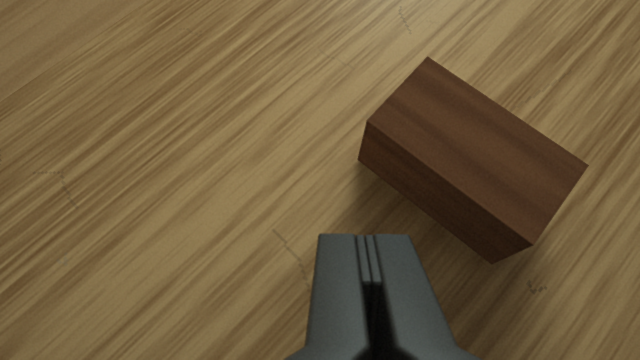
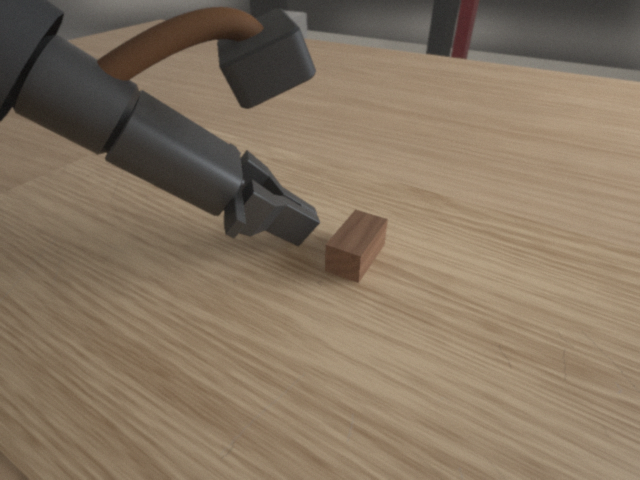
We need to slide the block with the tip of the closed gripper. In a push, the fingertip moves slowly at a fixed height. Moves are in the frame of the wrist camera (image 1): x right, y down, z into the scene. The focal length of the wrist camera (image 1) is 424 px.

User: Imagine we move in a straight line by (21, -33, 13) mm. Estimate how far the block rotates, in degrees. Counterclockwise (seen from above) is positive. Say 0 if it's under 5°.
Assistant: -42

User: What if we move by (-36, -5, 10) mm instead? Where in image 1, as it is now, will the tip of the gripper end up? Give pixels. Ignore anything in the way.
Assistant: (203, 247)
